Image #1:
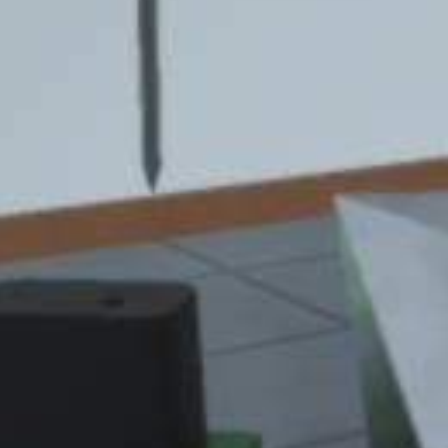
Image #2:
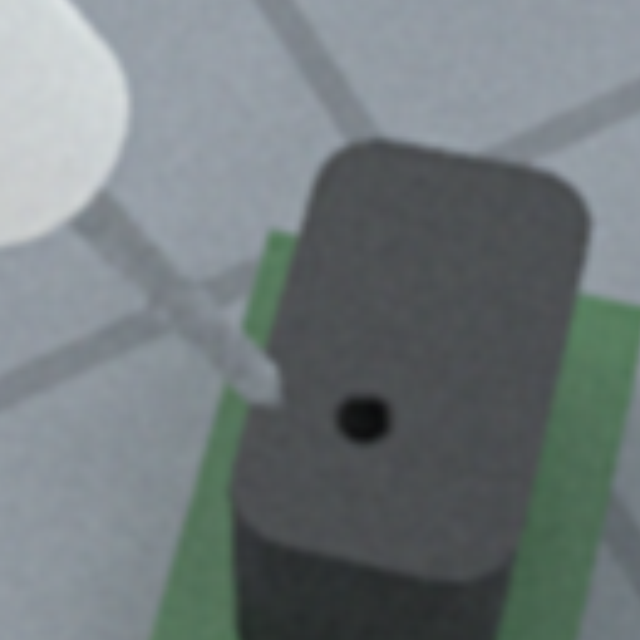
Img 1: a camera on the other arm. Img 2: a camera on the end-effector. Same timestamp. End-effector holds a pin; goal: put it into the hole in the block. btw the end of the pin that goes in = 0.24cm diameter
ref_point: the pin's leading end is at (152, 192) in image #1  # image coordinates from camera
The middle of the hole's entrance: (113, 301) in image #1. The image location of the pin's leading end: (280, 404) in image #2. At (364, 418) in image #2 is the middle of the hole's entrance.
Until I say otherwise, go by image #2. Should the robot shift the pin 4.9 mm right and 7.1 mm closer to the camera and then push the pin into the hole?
No. That move goes the wrong way. Tilt the pin's back end 20° right and 6° farther from the camera, pivoting on its leading end. Move the pin 4.9 mm right and 7.1 mm farther from the camera. Then slide it straight in.
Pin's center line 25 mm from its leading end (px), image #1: (147, 9)
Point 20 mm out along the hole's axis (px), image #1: (99, 152)
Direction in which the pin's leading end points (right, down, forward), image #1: [-0.11, 0.74, 0.67]
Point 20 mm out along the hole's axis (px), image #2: (378, 255)
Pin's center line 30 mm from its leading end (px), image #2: (53, 172)
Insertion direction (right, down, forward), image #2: [0.10, 0.41, 0.90]
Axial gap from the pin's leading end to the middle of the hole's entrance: 15.6 mm
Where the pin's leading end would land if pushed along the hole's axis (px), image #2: (279, 518)
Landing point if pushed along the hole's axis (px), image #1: (162, 310)
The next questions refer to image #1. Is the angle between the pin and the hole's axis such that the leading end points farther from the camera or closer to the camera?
Farther
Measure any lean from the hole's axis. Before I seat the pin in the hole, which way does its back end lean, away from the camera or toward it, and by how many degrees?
Toward the camera, by 20 degrees.
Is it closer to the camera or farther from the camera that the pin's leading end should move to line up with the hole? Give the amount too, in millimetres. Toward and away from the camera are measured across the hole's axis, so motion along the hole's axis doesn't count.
Farther, 5.9 mm
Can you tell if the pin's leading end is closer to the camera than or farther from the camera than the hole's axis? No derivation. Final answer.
Closer
